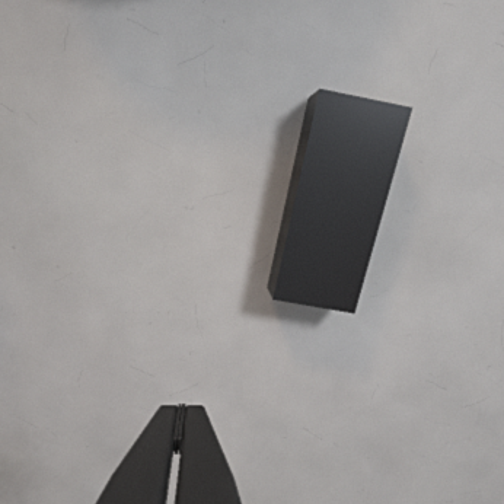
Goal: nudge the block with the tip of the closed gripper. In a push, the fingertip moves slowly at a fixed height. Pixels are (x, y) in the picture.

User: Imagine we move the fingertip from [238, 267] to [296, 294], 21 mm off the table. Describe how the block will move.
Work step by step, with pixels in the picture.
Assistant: In the picture, it goes mostly right.
The center of mass is at [331, 207].
The push's line passes below the center of mass.
Pushing right, below the center of mass, turns it counterclockwise.
Answer: It slides, and turns counterclockwise by about 20° (seen from above).
